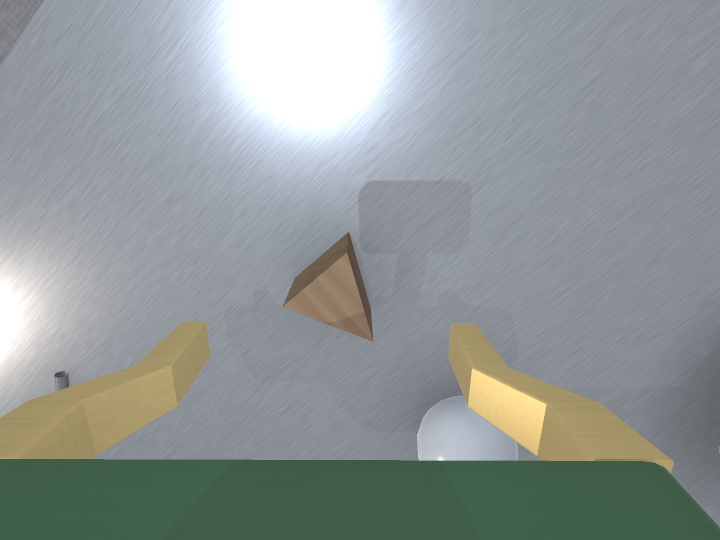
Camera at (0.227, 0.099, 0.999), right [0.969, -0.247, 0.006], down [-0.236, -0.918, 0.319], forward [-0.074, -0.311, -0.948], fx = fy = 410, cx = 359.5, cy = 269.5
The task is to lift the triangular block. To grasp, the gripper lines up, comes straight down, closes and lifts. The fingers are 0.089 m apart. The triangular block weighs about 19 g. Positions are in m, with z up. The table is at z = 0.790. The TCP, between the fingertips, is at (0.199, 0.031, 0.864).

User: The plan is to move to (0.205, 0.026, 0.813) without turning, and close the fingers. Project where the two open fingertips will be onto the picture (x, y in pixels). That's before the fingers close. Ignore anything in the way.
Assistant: (260, 295) and (442, 296)

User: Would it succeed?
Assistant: Yes.
